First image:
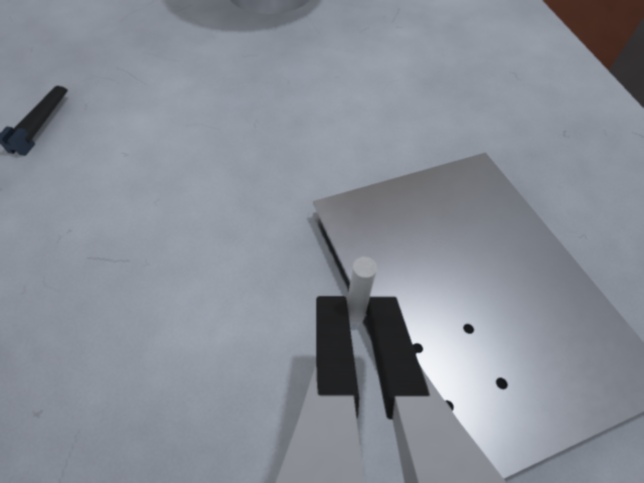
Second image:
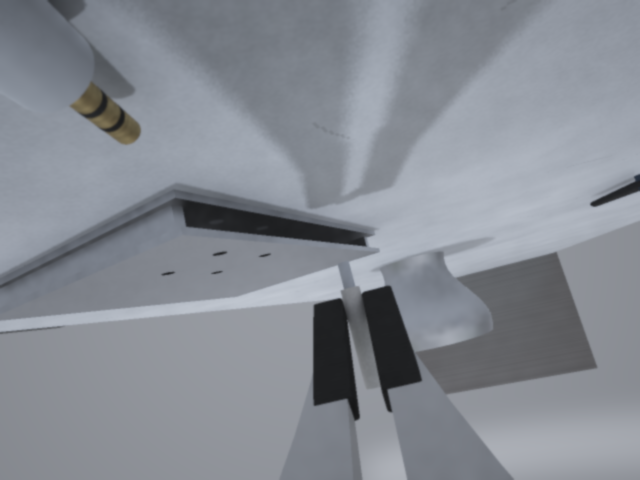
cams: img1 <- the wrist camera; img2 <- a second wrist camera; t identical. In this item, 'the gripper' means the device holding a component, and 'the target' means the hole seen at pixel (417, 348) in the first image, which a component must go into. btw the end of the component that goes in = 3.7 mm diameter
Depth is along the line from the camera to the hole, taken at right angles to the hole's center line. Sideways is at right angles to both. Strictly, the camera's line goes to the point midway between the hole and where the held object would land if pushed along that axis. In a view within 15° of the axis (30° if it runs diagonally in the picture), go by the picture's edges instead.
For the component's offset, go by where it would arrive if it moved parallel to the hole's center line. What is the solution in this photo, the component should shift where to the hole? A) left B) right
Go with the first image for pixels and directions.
B
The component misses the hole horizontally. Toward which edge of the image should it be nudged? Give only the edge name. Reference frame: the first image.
right
